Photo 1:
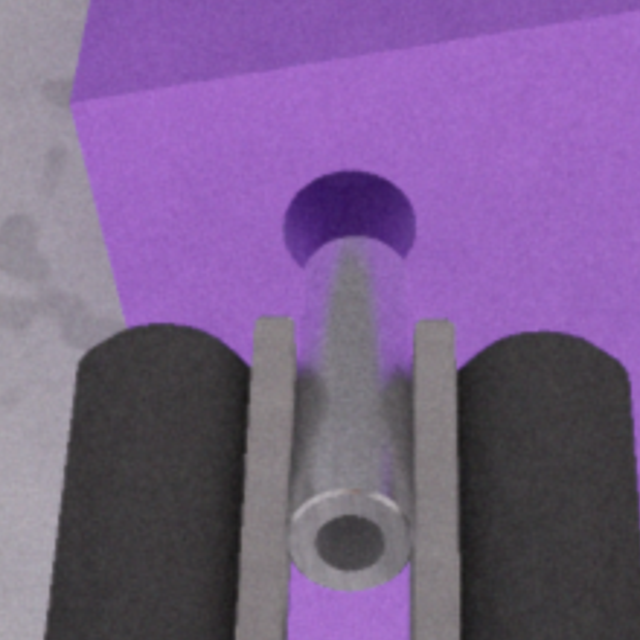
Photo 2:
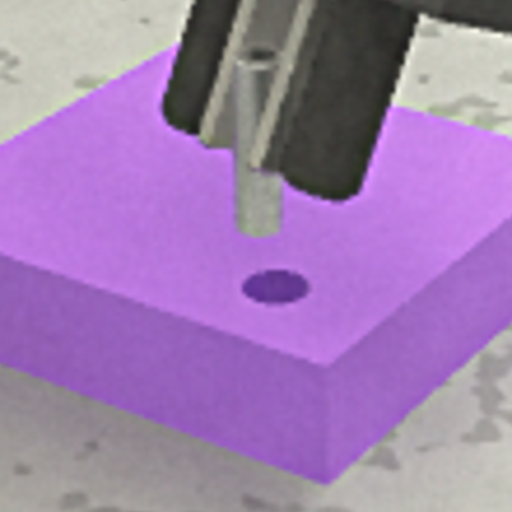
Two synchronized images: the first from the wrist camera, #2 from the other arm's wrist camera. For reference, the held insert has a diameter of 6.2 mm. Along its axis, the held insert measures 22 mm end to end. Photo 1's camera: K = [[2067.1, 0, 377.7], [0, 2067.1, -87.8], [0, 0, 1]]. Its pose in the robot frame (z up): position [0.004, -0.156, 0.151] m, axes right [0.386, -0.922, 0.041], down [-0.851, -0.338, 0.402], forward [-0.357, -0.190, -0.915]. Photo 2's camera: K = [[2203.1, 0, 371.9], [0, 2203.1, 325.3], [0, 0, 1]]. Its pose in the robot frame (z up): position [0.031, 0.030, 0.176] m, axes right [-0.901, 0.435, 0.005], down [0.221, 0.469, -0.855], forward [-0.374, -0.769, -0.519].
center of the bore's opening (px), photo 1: [349, 228]
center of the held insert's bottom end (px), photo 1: [355, 282]
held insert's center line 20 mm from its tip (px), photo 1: [350, 510]
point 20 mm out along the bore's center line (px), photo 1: [360, 429]
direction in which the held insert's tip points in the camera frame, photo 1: [0.00, -0.39, 0.92]
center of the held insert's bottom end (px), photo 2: [259, 223]
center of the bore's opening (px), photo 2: [276, 287]
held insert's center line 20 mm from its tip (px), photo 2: [259, 73]
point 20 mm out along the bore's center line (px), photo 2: [273, 140]
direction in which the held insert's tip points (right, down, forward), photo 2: [-0.03, 0.84, 0.55]
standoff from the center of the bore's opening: 10 mm
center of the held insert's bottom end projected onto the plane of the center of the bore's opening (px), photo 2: [260, 294]
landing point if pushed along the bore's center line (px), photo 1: [350, 192]
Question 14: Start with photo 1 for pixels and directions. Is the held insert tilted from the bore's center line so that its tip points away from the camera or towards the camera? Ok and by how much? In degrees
away, 1°
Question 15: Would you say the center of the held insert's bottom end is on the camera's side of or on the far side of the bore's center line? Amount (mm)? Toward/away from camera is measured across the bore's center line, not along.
camera's side, 3 mm
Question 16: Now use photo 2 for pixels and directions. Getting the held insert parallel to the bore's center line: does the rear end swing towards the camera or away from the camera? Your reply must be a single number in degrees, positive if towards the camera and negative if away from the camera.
-2
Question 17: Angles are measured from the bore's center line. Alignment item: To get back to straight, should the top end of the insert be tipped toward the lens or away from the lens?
The top end should be tipped 2° away from the lens.
